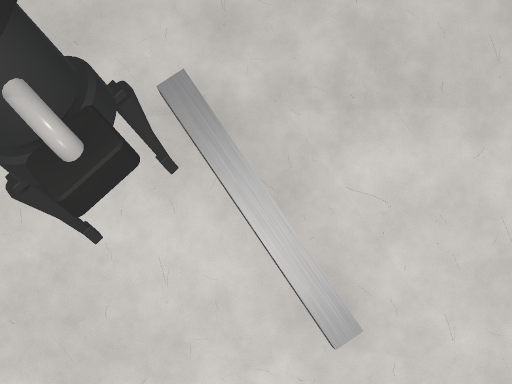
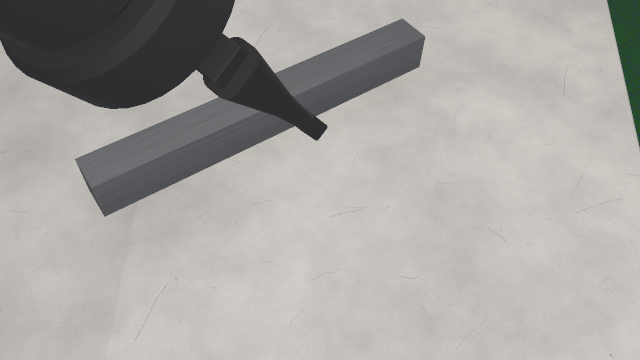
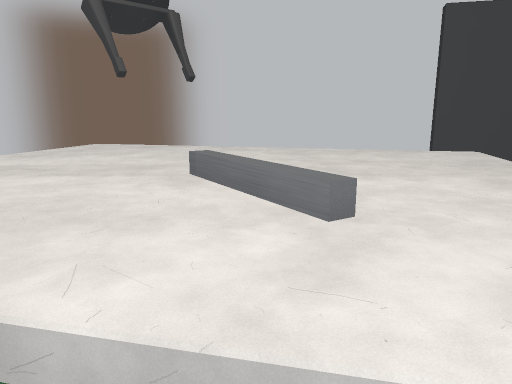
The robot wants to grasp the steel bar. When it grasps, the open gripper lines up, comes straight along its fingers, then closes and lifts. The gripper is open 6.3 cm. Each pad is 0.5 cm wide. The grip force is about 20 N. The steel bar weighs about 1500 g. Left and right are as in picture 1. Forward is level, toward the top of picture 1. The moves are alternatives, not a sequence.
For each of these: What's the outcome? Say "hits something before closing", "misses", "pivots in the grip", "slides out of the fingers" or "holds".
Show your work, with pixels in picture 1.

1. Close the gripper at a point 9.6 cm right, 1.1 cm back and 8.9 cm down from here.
Open fingertips: [242, 254] and [298, 201]
Their height above the table: 1.9 cm
Way in: clear.
The fingers overlap it by 1.4 cm from their tips.
Width at the pads: 2.8 cm
Once gripped, the pads press on it about 10° from head-on.
Weight: about 1500 g
Center of mass: [257, 208]
That's more twist than the pads can resist.
Answer: pivots in the grip

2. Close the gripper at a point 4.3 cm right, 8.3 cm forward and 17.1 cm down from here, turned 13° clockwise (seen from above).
Open fingertips: [181, 149] and [240, 116]
Their height above the table: -6.3 cm
Way in: a finger hits the table at [213, 52].
Answer: hits something before closing
